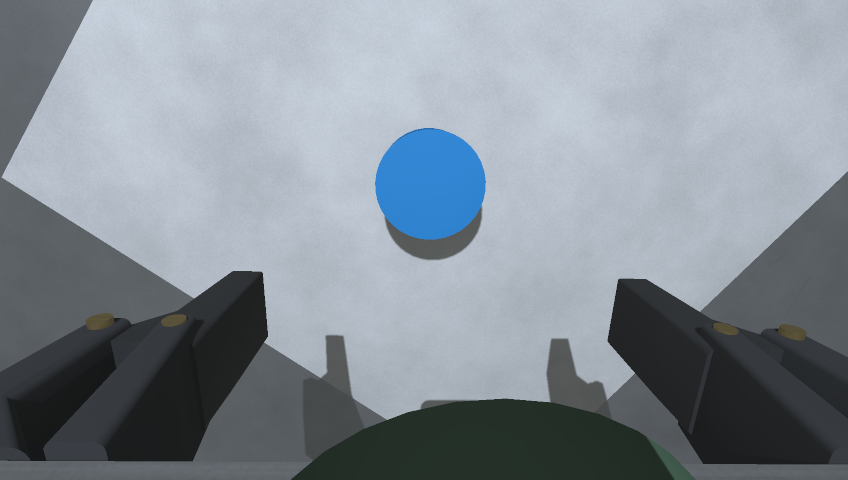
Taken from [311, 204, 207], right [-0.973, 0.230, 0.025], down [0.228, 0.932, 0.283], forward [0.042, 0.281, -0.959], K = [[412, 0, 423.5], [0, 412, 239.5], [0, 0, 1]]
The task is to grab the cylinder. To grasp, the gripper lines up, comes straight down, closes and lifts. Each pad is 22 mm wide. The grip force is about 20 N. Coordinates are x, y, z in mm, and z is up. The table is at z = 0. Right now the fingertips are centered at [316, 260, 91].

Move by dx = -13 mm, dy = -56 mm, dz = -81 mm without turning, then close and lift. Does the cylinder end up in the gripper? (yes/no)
no

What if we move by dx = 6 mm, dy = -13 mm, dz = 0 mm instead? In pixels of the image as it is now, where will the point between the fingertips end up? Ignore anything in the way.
[413, 275]

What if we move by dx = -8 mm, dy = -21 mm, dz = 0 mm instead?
[450, 238]

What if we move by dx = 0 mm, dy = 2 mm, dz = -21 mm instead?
[438, 287]

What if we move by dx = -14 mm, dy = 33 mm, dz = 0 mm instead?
[504, 388]

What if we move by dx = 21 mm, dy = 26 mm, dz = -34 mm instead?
[398, 339]

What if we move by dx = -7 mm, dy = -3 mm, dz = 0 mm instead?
[461, 293]

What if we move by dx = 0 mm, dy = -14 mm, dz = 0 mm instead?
[431, 266]

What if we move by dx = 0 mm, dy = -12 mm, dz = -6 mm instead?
[431, 265]
